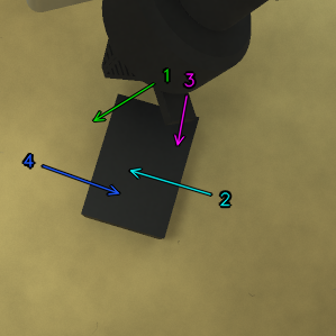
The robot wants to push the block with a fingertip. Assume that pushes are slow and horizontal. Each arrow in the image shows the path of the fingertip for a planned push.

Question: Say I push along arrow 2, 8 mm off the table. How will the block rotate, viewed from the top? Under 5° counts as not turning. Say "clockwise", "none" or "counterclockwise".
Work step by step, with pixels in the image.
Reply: The push goes from [210, 194] to [130, 170].
In the image, it goes mostly left.
The center of mass is at [139, 169].
The push's line passes through the center of mass.
Pushing left, through the center of mass, slides it with almost no turn.
Answer: none
